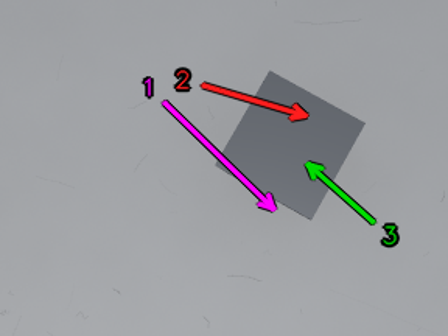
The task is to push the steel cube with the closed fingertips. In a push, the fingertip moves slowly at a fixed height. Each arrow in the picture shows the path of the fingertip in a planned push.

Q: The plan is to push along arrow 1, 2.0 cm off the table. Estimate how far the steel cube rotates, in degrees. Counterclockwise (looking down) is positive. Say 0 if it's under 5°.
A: 60
